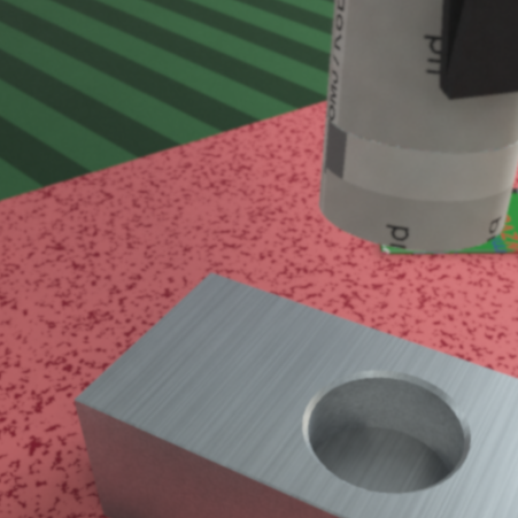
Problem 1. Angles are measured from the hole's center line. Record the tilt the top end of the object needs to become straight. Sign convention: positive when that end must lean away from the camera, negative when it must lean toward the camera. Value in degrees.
-8°

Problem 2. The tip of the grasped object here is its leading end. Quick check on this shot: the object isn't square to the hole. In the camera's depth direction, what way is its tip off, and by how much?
Toward the camera, 8°

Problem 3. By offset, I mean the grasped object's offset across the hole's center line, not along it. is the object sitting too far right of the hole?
no
